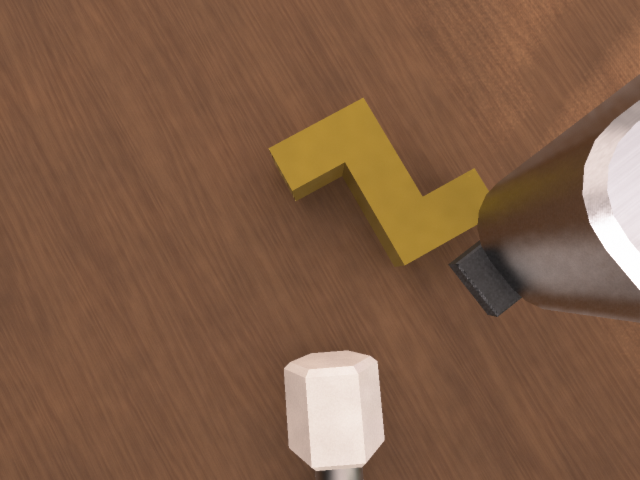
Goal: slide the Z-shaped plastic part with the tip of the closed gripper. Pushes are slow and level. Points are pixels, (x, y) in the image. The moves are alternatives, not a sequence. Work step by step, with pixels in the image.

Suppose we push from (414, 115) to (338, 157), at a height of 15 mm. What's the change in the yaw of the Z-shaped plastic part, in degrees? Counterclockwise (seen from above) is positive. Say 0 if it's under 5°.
Center of mass: (379, 185)
Looking along the push, its line passes 25 mm right of the center of mass.
Pushing on the right turns it counterclockwise.
Answer: 30

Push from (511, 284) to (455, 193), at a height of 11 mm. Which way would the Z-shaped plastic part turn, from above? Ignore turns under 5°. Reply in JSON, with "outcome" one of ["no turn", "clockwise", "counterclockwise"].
Center of mass: (379, 185)
Looking along the push, its line passes 36 mm right of the center of mass.
Pushing on the right turns it counterclockwise.
Answer: {"outcome": "counterclockwise"}

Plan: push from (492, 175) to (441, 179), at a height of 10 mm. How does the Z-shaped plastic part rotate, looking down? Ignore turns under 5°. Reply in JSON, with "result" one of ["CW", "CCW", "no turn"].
Center of mass: (379, 185)
Looking along the push, its line passes 2 mm right of the center of mass.
That leaves almost no lever to turn it.
Answer: {"result": "no turn"}

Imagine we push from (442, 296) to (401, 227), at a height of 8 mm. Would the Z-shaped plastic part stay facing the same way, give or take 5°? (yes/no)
Center of mass: (379, 185)
The line of the push goes through the center of mass.
That leaves almost no lever to turn it.
Answer: yes

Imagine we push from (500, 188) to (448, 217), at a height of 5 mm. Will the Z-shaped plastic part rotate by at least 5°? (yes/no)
Center of mass: (379, 185)
Looking along the push, its line passes 35 mm left of the center of mass.
Pushing on the left turns it clockwise.
Answer: yes

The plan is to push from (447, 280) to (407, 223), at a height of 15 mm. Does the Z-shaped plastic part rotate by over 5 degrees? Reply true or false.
Center of mass: (379, 185)
The line of the push goes through the center of mass.
That leaves almost no lever to turn it.
Answer: false
